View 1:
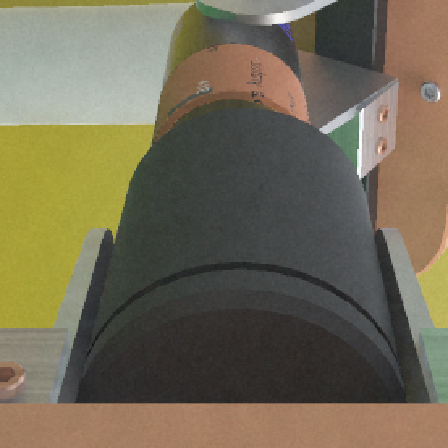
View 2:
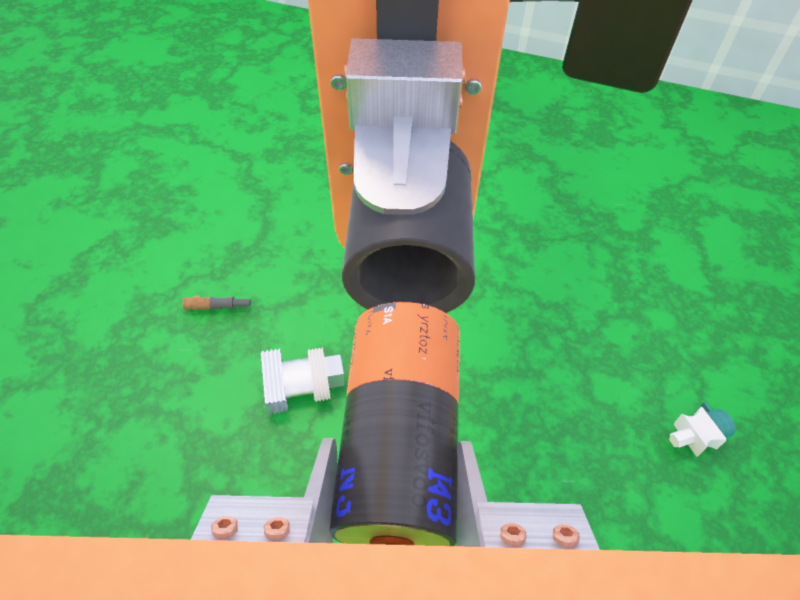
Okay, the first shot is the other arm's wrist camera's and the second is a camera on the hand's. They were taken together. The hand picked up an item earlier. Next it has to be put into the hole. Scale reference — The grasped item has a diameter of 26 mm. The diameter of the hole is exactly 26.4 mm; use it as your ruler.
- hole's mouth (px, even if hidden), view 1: [245, 216]
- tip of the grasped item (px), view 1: [232, 168]
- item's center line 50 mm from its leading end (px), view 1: [233, 50]
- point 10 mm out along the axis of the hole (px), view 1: [246, 180]
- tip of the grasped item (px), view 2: [407, 330]
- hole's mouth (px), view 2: [408, 283]
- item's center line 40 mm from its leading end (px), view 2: [395, 491]
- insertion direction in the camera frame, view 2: [0.05, -0.81, 0.58]
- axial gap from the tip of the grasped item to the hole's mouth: 13 mm
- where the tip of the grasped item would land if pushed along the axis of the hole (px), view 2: [409, 288]
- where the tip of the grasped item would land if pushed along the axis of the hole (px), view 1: [229, 214]
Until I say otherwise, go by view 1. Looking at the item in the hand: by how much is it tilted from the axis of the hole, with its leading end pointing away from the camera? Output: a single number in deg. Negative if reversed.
-1.6
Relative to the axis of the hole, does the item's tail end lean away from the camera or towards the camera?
away
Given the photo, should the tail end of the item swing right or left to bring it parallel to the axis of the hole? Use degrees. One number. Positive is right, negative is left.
1.2
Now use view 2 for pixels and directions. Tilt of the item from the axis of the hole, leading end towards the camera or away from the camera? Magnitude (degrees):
towards, 1.3°
